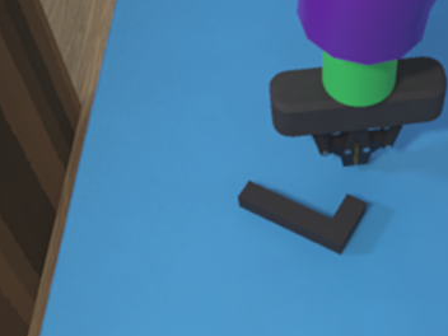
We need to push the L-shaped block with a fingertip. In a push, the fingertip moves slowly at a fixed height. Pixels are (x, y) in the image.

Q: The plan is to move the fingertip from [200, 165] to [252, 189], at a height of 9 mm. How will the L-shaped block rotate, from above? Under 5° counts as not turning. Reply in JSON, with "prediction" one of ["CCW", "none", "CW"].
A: {"prediction": "none"}
